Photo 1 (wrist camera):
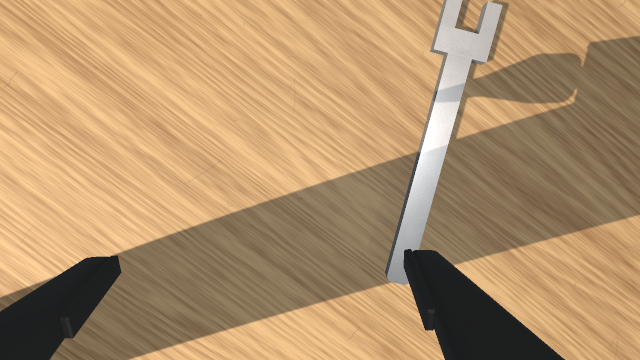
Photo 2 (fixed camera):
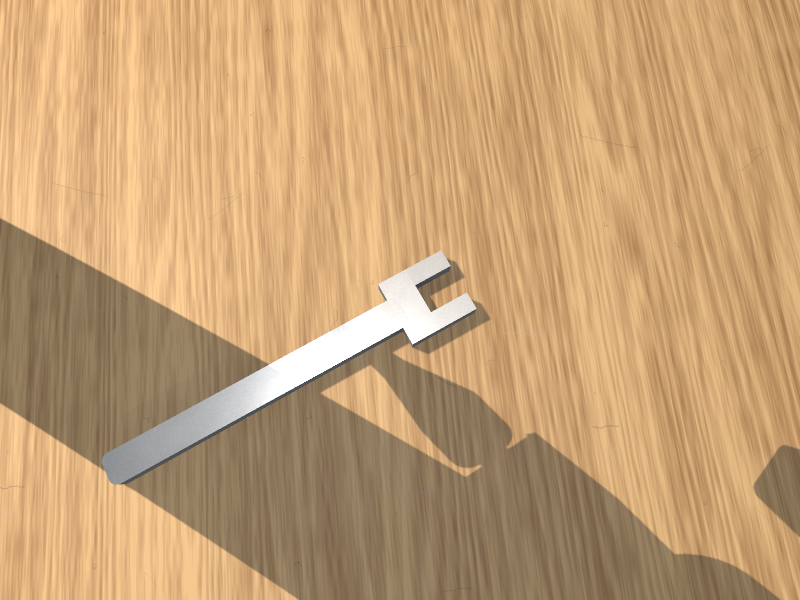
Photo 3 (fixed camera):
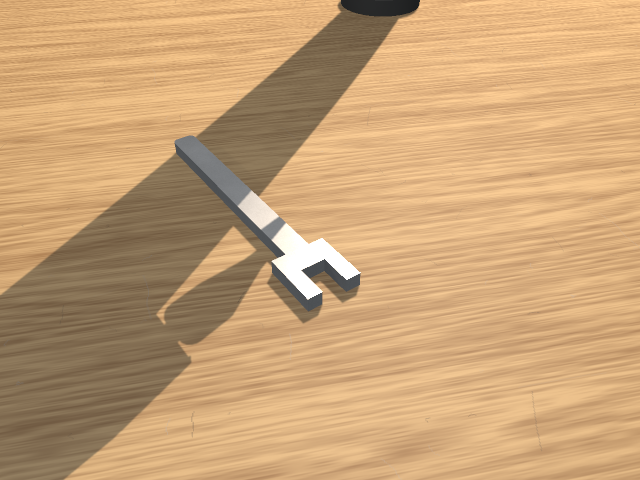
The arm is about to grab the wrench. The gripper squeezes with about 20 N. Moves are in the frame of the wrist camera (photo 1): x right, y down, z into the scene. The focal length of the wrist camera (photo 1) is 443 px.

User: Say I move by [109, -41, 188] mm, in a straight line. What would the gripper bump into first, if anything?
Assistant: The table

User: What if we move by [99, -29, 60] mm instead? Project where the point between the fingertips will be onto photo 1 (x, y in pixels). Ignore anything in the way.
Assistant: [516, 164]

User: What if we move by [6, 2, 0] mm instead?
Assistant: [282, 267]
